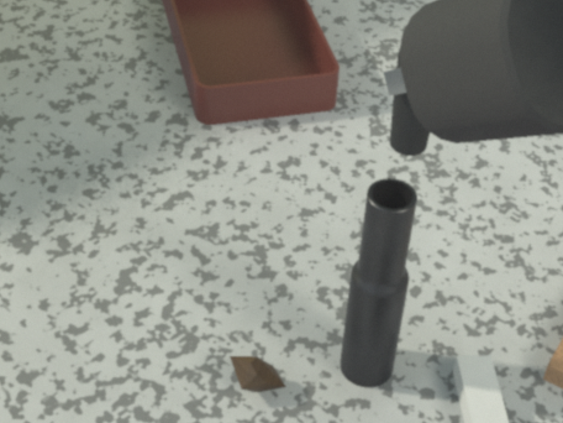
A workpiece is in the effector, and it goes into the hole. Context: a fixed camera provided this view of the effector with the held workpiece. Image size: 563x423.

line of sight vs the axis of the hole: 48°
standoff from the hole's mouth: 25.8 mm
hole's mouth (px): (392, 194)
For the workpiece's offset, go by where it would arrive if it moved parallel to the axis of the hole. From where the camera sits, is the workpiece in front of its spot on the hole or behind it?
behind
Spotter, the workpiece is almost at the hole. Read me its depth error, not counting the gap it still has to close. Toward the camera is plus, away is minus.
-3.5 mm
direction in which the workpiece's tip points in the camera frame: [-0.06, 0.76, 0.65]
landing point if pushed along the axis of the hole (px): (400, 190)
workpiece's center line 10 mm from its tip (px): (411, 124)
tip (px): (408, 143)
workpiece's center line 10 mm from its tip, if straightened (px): (411, 124)
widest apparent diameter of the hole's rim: 42 px
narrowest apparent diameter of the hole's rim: 28 px
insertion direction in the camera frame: [-0.06, 0.76, 0.65]
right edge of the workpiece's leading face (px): (426, 146)
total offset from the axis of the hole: 4.8 mm
